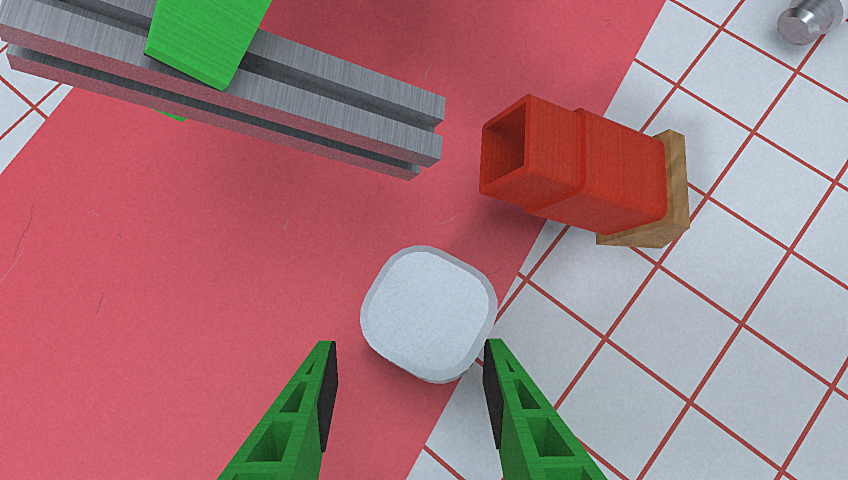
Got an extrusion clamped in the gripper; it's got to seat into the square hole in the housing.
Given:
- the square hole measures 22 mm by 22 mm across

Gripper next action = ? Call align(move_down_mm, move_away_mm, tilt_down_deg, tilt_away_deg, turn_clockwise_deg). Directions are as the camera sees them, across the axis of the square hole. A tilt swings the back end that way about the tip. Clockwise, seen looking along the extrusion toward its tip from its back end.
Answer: align(-6.1, 2.2, 0, 0, 0)

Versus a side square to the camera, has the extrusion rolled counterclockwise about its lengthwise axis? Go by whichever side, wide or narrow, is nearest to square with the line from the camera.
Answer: Yes

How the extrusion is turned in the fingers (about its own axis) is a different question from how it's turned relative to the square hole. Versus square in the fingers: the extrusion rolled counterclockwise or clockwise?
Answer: Counterclockwise
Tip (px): [426, 140]
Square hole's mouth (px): [503, 145]
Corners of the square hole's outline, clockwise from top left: [486, 128], [525, 101], [524, 165], [483, 186]
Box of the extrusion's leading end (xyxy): [408, 97, 445, 181]
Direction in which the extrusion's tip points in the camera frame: [0.87, 0.20, 0.44]
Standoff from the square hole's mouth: 28 mm
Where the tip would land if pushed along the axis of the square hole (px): [500, 164]
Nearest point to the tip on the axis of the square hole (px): [430, 120]
